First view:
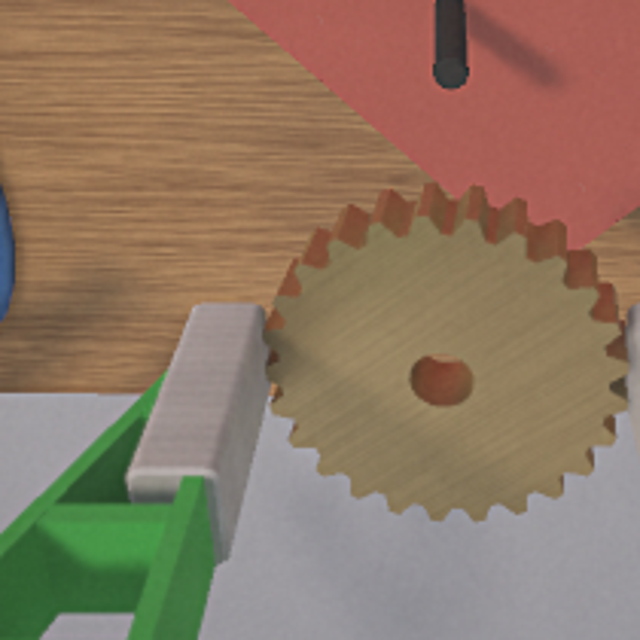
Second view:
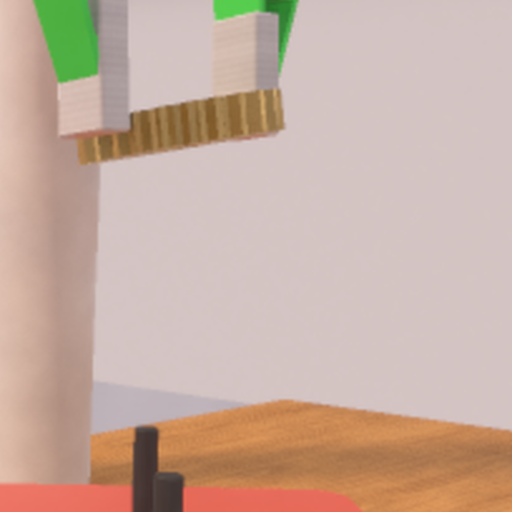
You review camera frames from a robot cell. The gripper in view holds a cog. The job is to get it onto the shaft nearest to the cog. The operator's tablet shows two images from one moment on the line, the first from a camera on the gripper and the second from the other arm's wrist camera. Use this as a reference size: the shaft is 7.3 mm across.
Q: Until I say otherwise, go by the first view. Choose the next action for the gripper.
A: Swing the cog's back end 6° right and 6° away from the camera, pivoting on its leading end. Shift the cog 0.10 cm right. Then guide it straight on.

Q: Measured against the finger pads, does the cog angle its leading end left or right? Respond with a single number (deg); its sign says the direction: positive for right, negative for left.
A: 6
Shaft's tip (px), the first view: (451, 75)
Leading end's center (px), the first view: (448, 337)
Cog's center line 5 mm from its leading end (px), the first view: (444, 361)
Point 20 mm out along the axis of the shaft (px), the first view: (452, 122)
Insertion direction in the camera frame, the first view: [0.00, -0.47, 0.88]
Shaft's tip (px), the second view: (169, 474)
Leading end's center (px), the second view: (179, 148)
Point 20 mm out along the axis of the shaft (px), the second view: (172, 395)
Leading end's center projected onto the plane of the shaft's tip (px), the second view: (165, 474)
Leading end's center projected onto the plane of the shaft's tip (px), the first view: (446, 74)

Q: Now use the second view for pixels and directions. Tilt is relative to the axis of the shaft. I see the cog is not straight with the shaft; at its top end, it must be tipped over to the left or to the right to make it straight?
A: It must be tipped to the right.

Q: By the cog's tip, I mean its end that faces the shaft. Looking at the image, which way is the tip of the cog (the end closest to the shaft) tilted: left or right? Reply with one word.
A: right
